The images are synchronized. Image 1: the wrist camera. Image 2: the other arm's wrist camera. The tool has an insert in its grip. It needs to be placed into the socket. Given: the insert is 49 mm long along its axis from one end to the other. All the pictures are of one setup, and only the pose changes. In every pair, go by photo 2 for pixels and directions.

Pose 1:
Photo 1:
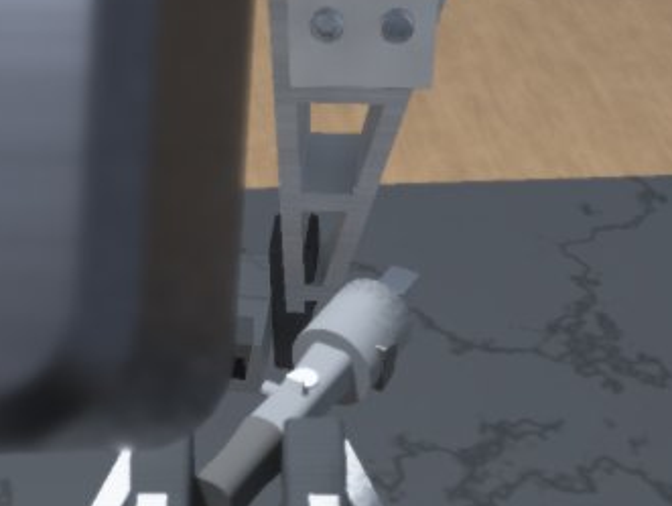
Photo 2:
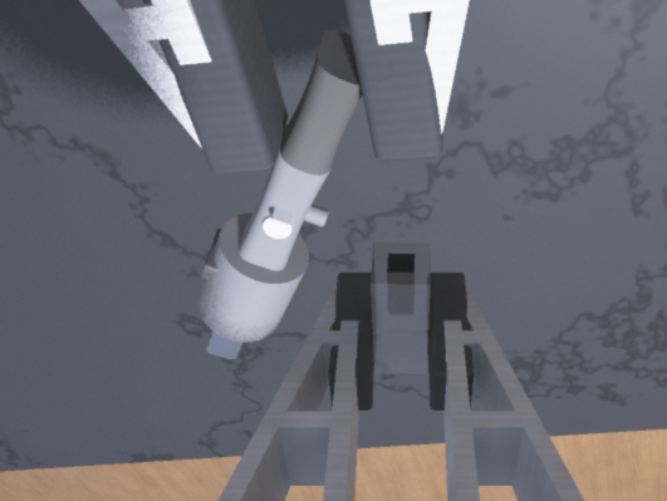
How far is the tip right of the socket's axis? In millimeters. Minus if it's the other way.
-27.5
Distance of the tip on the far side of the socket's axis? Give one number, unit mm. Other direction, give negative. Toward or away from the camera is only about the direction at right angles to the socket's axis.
-13.1
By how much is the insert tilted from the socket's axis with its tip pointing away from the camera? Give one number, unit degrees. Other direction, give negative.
5
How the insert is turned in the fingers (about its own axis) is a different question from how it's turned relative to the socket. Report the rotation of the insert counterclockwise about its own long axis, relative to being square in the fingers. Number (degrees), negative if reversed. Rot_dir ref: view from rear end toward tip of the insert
0
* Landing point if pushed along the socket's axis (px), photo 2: (222, 352)

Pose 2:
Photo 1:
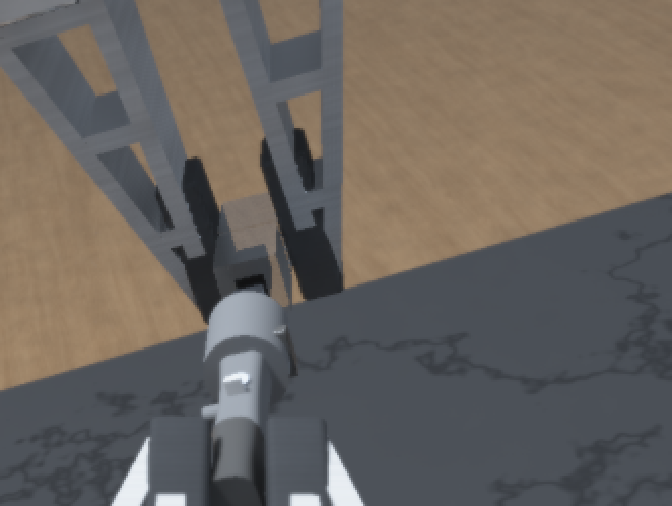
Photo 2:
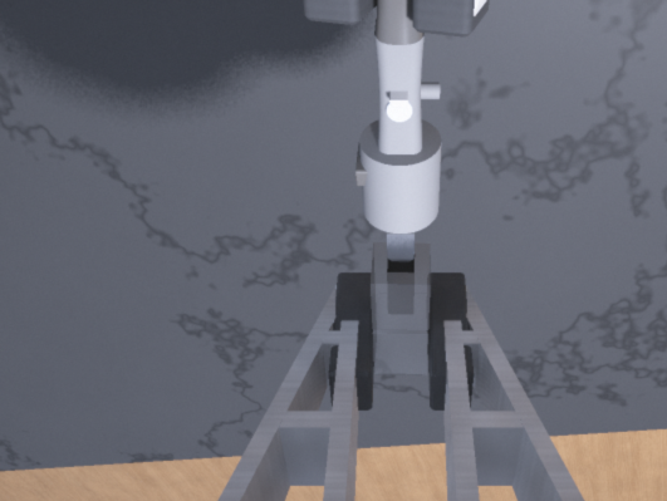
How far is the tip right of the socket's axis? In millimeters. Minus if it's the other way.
0.0
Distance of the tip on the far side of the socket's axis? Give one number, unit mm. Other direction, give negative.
0.0
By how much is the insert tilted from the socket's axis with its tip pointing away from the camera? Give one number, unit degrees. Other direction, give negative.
0
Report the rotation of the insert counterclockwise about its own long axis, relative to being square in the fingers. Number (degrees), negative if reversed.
16
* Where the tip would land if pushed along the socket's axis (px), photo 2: (401, 262)
